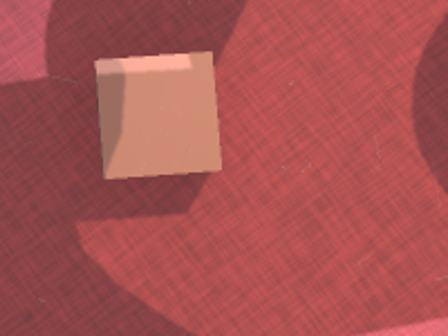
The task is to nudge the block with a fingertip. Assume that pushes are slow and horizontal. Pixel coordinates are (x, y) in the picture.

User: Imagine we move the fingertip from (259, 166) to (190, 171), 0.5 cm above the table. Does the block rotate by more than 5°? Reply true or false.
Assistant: true
